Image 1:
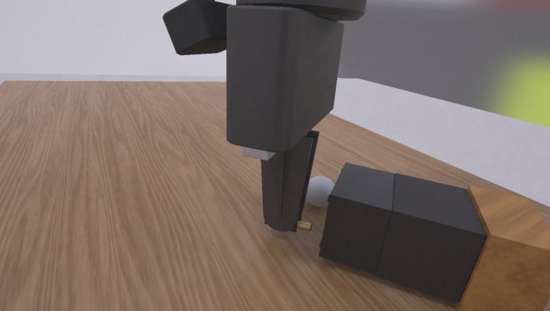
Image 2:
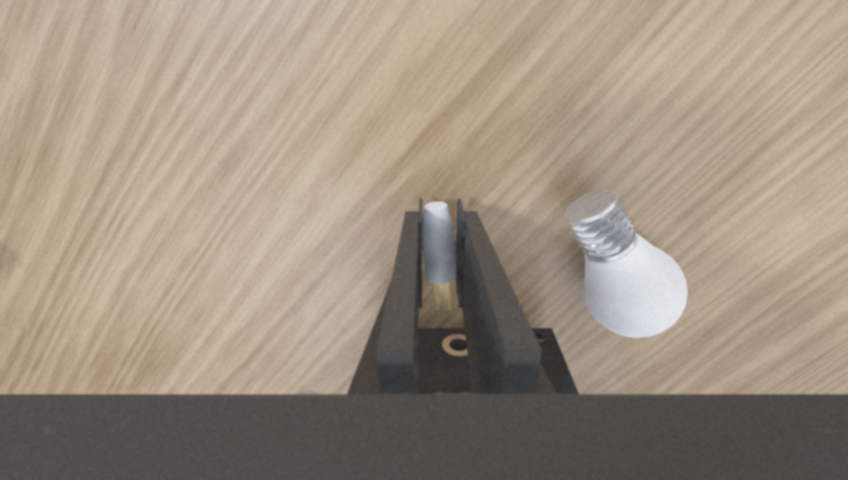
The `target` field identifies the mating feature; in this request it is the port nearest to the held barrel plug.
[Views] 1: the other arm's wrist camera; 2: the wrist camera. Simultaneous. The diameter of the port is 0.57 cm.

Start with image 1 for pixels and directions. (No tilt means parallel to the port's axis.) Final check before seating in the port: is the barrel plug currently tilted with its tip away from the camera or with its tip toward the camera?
It is tilted with its tip 4° away from the camera.
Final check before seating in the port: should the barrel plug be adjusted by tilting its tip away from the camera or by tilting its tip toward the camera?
It should be adjusted by tilting its tip 4° toward the camera.
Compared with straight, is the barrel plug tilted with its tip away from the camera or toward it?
It's tilted with its tip away from the camera.
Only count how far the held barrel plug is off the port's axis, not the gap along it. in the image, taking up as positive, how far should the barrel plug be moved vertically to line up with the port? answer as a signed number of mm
+4.9 mm
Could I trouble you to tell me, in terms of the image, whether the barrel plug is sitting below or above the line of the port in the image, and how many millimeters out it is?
Below, 4.9 mm
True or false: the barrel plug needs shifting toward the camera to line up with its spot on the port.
False
